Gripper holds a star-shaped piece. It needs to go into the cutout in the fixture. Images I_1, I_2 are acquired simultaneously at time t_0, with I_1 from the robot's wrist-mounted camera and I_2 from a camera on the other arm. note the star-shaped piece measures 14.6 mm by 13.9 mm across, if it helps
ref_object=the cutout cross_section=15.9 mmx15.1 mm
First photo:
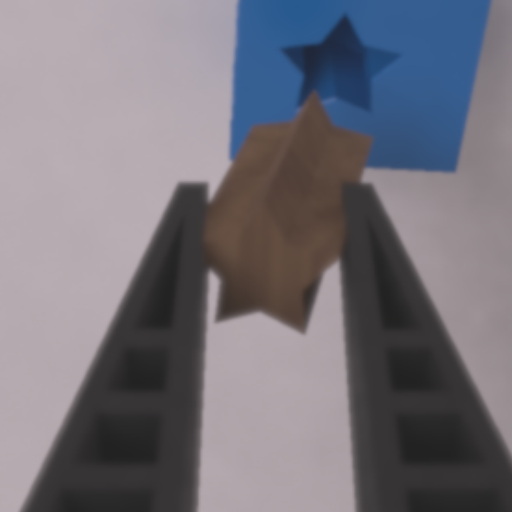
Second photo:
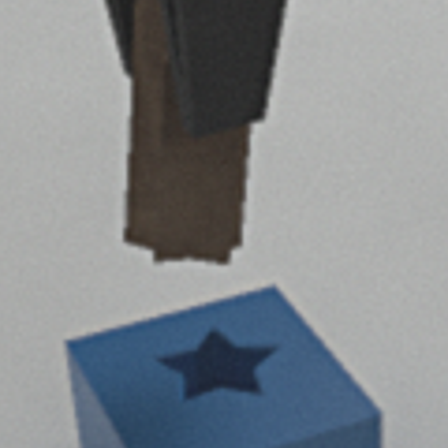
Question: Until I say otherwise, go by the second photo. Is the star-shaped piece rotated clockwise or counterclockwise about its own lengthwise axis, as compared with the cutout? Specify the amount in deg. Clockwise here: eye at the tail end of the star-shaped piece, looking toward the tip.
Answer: 3.7° counterclockwise
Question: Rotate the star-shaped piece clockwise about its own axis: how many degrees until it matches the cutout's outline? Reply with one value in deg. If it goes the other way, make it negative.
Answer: 3.7
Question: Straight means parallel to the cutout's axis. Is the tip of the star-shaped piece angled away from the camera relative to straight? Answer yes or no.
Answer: no
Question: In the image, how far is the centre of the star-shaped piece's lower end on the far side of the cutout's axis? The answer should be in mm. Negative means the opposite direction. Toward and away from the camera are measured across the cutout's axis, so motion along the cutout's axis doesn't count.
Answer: 3.1
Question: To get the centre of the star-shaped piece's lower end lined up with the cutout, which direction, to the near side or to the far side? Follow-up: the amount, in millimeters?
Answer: 3.1 mm to the near side
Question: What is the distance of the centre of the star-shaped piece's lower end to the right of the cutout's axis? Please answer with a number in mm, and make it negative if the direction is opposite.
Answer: -3.0
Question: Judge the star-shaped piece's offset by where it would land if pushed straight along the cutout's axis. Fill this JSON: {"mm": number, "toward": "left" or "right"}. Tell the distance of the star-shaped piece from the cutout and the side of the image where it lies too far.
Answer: {"mm": 3.0, "toward": "left"}
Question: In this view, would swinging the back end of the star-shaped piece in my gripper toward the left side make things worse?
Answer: No
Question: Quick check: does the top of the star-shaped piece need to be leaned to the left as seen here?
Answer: Yes.
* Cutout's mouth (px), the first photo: (339, 69)
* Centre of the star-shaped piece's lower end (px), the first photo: (311, 149)
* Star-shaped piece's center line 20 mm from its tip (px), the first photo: (281, 223)
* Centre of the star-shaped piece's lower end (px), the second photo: (185, 250)
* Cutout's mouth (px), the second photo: (217, 364)
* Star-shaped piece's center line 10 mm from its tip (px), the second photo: (191, 168)
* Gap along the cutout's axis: 15.2 mm
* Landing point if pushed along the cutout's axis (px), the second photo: (193, 351)
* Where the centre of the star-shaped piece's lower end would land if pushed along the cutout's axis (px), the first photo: (307, 79)
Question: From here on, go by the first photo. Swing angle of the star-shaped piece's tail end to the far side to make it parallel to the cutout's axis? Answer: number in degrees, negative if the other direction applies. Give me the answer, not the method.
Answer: 14.8
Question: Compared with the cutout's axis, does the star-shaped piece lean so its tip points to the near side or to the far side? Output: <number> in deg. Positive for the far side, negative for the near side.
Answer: 14.8
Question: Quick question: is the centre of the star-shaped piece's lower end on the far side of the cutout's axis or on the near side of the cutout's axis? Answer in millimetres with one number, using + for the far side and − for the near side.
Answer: 1.1
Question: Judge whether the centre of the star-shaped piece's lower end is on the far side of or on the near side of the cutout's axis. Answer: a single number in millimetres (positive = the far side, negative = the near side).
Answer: 1.1
